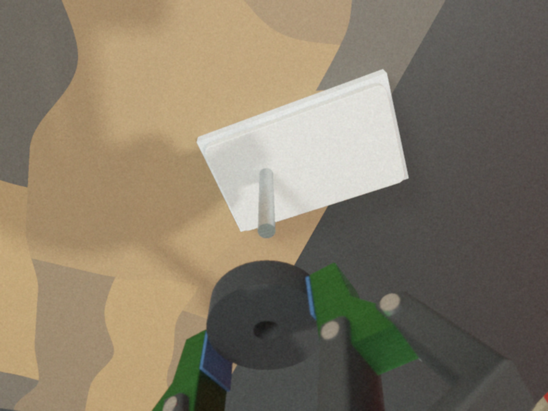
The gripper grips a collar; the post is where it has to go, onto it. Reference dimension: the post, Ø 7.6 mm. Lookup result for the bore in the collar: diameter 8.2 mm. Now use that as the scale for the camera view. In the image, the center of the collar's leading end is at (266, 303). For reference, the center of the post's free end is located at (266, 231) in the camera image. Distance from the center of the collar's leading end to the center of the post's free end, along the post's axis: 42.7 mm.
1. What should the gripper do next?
It's lined up and straight, so guide it straight on.
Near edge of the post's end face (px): (266, 223)
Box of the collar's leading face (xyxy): [210, 259, 322, 342]
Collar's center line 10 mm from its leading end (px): (266, 327)
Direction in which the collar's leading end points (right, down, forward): [-0.02, -0.51, 0.86]
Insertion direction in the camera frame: [-0.02, -0.51, 0.86]
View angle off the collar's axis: 44.2 degrees
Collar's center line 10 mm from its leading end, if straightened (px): (266, 327)
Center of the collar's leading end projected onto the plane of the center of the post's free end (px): (266, 231)
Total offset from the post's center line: 0.0 mm
